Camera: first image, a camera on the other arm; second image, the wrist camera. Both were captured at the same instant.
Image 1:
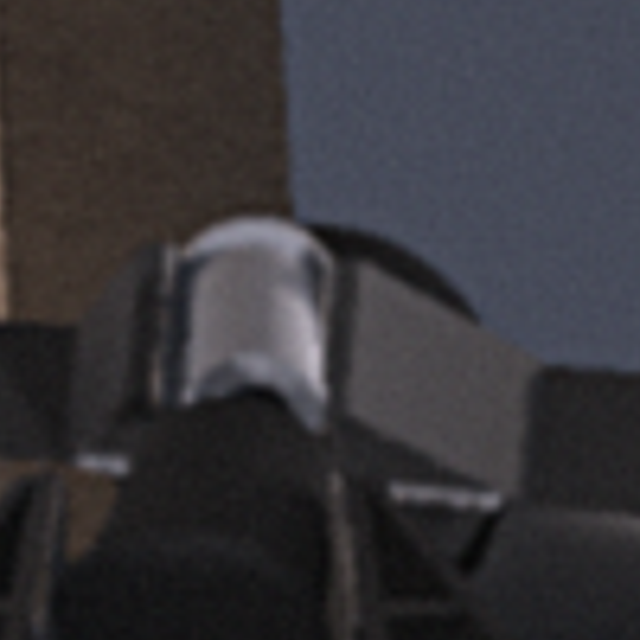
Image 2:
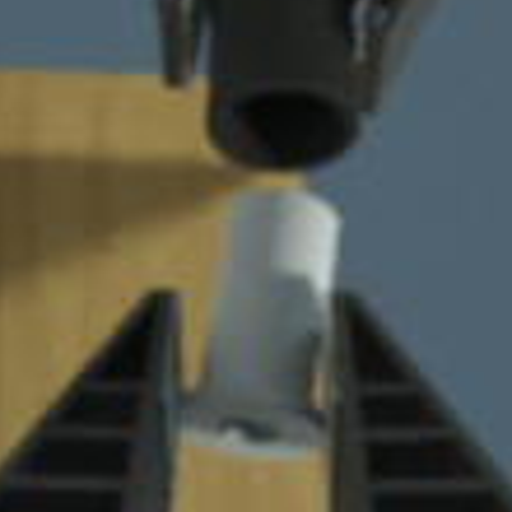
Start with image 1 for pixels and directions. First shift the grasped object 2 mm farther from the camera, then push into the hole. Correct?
Not yet. Tilt the grasped object's rear end 8 deg right, pivoting on its tip. Then make that move, and push it straight in.
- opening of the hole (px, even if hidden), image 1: [236, 492]
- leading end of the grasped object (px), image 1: [254, 416]
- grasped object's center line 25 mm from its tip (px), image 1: [254, 306]
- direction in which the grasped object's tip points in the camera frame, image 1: [-0.03, 0.44, -0.90]
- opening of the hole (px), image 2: [283, 130]
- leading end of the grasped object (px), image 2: [283, 218]
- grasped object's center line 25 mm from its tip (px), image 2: [254, 400]
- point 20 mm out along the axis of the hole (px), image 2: [284, 261]
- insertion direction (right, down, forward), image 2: [0.02, -0.82, 0.57]
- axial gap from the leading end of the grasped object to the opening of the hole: 12 mm
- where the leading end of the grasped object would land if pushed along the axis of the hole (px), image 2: [282, 139]
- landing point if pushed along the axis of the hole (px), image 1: [236, 475]
